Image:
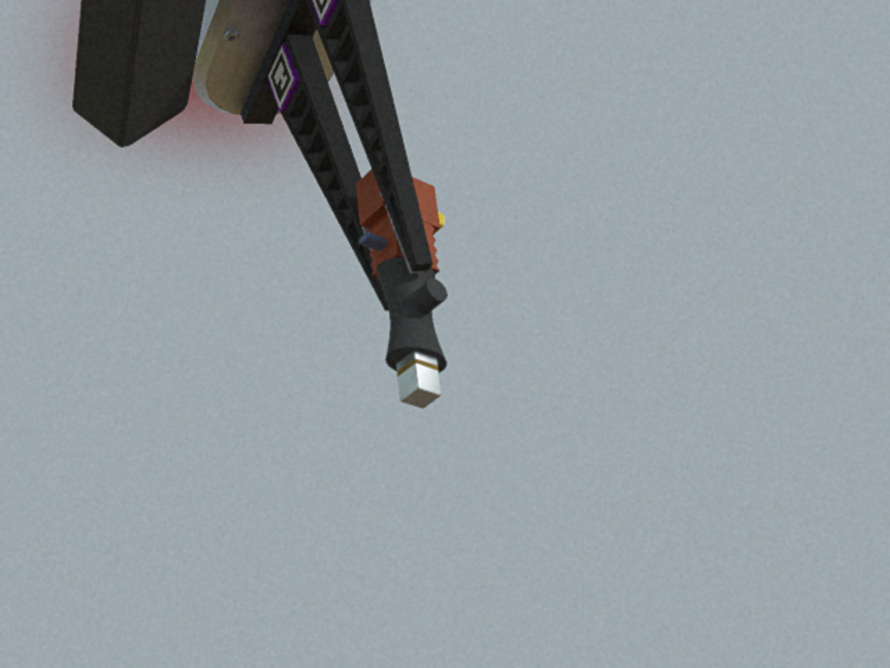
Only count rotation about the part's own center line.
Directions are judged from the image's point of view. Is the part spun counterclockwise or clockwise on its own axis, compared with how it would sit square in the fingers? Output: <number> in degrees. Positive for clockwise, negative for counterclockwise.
15

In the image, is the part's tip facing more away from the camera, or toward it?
Toward
